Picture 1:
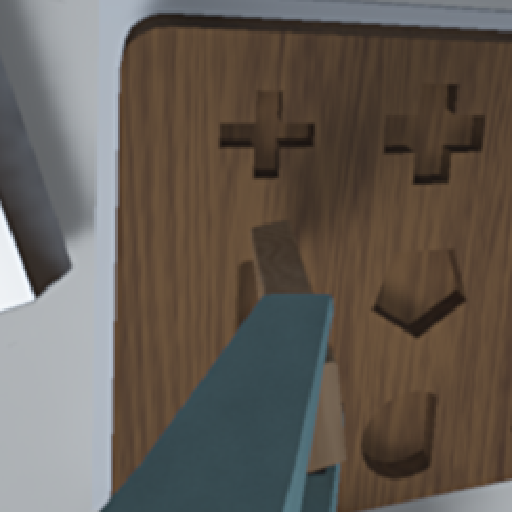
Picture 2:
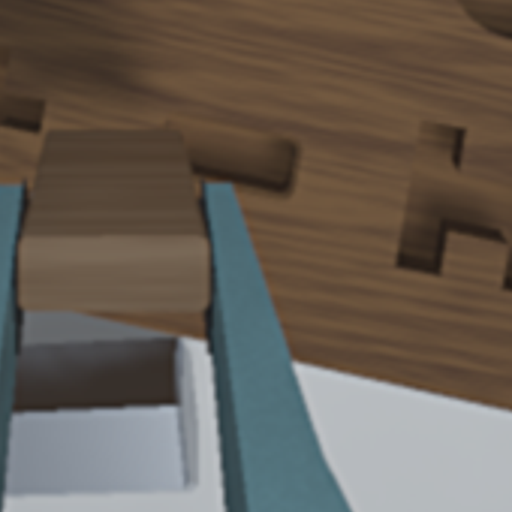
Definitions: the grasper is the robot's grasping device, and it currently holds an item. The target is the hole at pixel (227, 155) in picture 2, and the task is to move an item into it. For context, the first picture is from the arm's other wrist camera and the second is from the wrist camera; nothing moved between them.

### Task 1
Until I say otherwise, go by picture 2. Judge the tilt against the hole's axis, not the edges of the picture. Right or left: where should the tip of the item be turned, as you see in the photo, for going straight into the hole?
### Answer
right
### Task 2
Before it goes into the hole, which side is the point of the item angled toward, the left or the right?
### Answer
It's angled toward the left.
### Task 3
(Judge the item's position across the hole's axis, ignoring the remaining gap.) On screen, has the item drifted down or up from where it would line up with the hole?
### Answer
Up
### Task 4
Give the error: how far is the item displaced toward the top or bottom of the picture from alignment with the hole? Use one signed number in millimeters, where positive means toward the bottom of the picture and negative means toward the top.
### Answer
-4.0 mm
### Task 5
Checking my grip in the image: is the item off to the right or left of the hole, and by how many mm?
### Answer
Left, 19.2 mm
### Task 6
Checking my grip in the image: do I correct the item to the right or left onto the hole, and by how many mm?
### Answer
Right, 19.2 mm
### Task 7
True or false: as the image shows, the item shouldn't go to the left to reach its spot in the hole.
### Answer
True
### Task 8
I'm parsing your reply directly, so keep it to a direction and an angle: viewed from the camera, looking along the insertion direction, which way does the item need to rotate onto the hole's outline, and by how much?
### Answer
clockwise 10°
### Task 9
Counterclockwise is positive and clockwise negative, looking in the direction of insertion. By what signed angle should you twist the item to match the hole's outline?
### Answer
-10°
